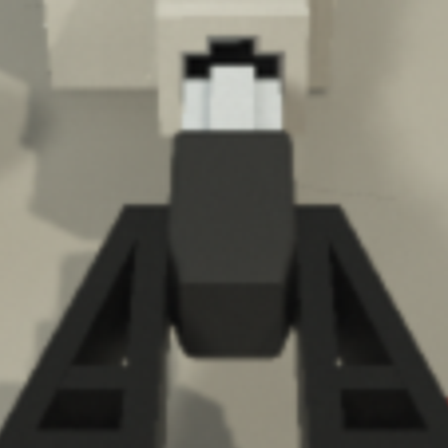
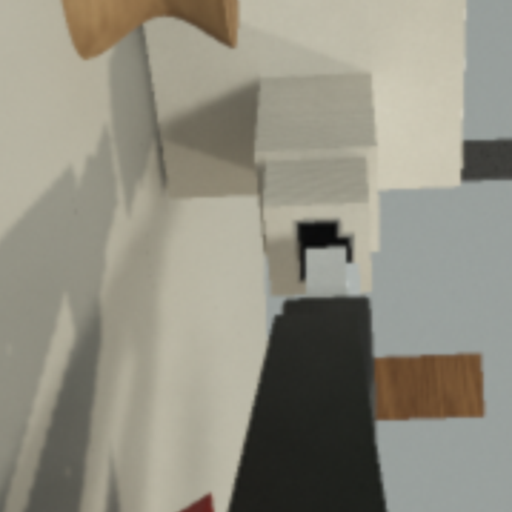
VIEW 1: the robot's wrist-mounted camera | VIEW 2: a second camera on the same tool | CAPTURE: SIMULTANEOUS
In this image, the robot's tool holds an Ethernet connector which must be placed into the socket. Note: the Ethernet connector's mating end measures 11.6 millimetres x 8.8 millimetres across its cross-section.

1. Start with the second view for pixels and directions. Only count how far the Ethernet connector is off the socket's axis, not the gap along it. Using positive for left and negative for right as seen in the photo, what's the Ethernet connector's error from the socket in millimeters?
-1 mm

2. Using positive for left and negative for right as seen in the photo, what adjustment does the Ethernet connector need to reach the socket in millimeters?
+1 mm
